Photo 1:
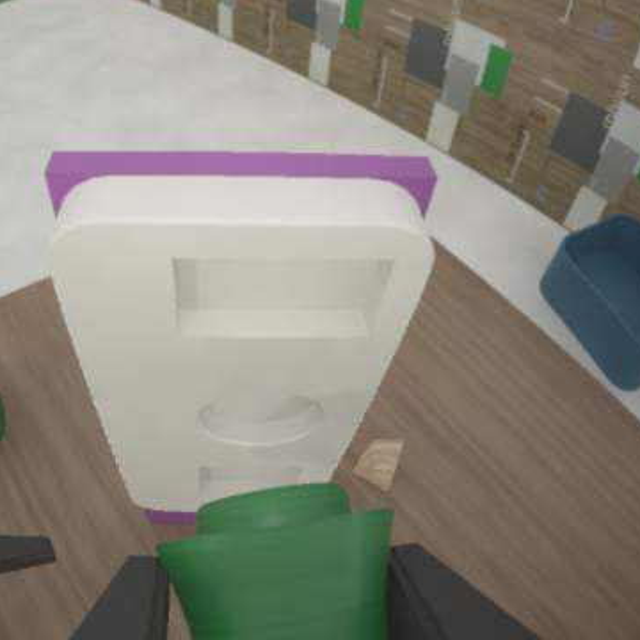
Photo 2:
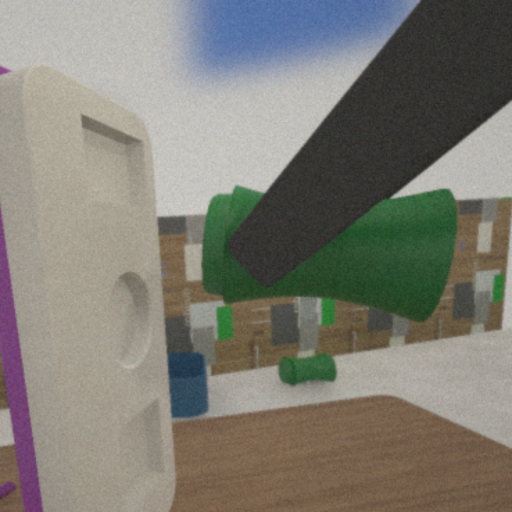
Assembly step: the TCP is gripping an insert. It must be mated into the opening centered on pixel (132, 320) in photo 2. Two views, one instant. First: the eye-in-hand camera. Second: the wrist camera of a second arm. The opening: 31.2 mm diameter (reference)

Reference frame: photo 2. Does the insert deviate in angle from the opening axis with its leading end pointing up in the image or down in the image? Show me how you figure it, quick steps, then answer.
Leading end at (210, 245)
50 mm back along its center line: (395, 255)
If it were straight, that would be at (403, 230)
The difference has a component of 23.1 px down in the image
At about 3.92 px/mm, that's 23.1 / 3.92 = 5.9 mm
Its rear end leans asin(5.9 / 50) = 7° that way, so its leading end points up in the image
Answer: up
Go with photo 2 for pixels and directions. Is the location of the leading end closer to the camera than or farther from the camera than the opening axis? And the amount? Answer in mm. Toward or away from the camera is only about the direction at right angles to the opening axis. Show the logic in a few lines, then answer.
Photo 2: leading end at (210, 245), opening at (132, 320)
Photo 1: leading end at (270, 500), opening at (260, 421)
Let g be the gap along the axis, d the offset away from photo 2's camera, and s the offset downward in photo 2
s ≈ -23.0 mm
In photo 2 it looks 23.6 mm out along the axis: 0.88 g + 0.47 d + 0.04 s = 23.6
In photo 1 it looks 1.7 mm across the axis (right is positive): 0.98 d - 0.18 s = 1.7
Solving: g = 29.2 mm, d = -2.5 mm
Answer: 2.5 mm closer
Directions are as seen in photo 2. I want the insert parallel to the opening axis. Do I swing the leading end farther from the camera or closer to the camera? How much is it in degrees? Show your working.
If it were straight, the insert would be seen about 73° from end-on
It's seen about 81° from end-on
Its rear end leans 81 - 73 = 8° farther from the camera, so its leading end points closer to the camera
Answer: 8° farther
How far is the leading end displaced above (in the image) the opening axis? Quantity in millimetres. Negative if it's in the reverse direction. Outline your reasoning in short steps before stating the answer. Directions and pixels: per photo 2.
Leading end at (210, 245), opening at (132, 320)
Gap along the axis ≈ 29.2 mm
Pushed straight in, it lands at (125, 251)
Its miss has a component of 68.7 px up in the image
Scale that way ≈ 2.99 px/mm
Offset = 68.7 / 2.99 = 23.0 mm
Answer: +23.0
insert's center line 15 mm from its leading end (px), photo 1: (281, 574)
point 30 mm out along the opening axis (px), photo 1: (262, 532)
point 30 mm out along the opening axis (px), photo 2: (217, 320)
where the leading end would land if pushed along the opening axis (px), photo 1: (266, 376)
